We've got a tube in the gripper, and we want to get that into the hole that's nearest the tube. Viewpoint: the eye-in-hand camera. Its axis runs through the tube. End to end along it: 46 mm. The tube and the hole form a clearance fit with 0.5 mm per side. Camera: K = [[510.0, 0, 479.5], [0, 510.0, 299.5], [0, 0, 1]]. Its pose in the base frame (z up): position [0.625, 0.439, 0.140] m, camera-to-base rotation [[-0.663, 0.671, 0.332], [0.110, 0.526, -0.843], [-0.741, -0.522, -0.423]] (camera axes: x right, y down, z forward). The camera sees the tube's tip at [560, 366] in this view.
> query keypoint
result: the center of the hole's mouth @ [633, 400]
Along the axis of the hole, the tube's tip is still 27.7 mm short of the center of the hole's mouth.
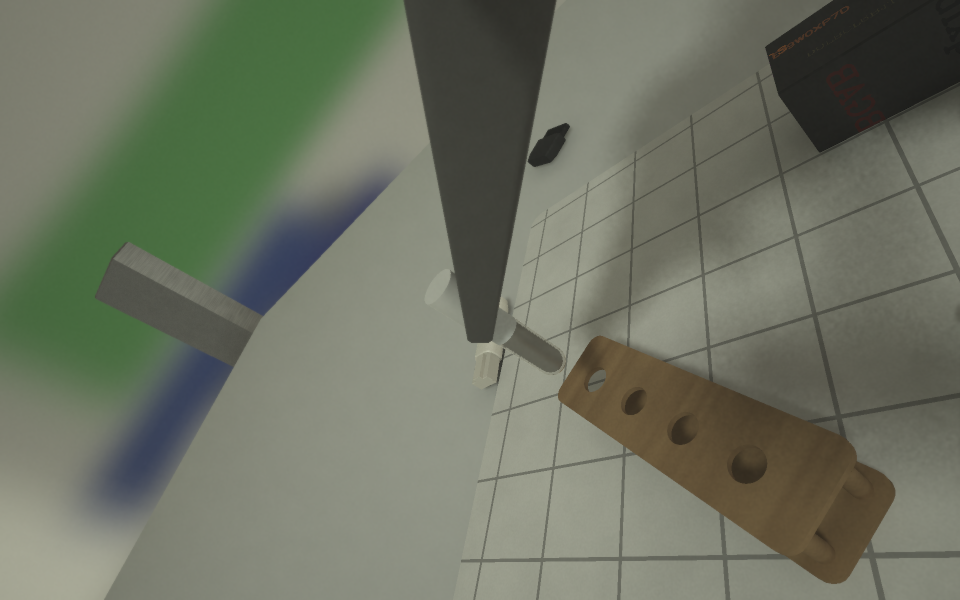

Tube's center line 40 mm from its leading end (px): [455, 298]
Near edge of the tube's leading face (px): [564, 369]
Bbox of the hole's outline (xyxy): [620, 386, 646, 415]
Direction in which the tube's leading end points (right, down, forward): [0.74, 0.49, 0.46]
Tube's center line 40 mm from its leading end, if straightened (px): [455, 294]
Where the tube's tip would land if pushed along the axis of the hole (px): [620, 407]
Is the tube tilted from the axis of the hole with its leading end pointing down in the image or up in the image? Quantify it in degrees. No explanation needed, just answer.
Up, 1°
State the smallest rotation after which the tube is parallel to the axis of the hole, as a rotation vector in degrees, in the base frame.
[3, 0, 0]
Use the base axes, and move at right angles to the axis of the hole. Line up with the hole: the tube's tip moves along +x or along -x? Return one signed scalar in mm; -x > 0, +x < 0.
5.0
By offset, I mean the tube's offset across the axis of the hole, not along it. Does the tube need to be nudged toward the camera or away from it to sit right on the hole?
Toward it
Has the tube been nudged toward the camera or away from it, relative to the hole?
Away from it
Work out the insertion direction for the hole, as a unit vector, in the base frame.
[0.00, 0.00, -1.00]
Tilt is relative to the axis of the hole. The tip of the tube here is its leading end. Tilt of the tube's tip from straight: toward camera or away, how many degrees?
Away, 2°
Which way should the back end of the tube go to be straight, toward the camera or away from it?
Away from the camera, by 2°.
